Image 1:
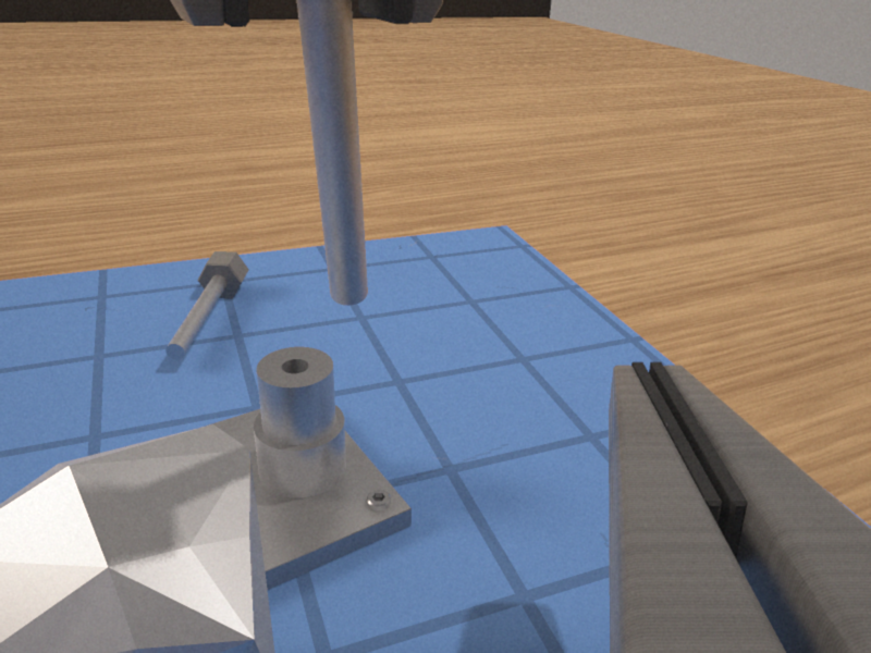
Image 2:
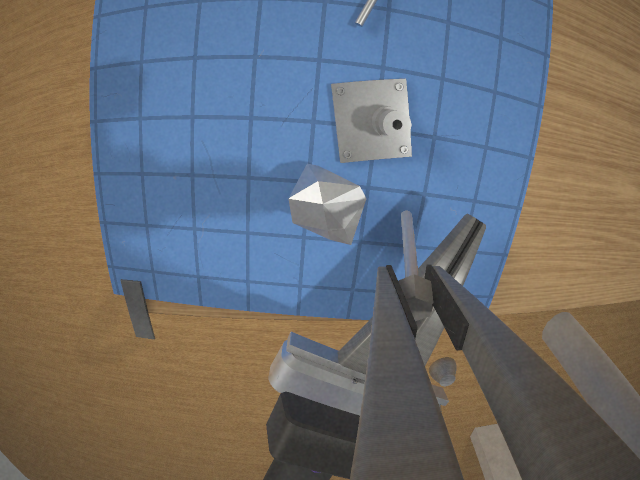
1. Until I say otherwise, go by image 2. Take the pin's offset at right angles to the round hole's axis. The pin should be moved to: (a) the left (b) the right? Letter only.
b
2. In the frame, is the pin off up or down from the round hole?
down
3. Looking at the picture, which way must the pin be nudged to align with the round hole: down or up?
Up
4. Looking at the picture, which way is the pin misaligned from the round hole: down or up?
Down
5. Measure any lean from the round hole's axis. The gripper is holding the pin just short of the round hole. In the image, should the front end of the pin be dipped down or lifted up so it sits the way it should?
down
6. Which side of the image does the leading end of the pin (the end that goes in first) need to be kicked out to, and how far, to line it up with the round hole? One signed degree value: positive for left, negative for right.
8°
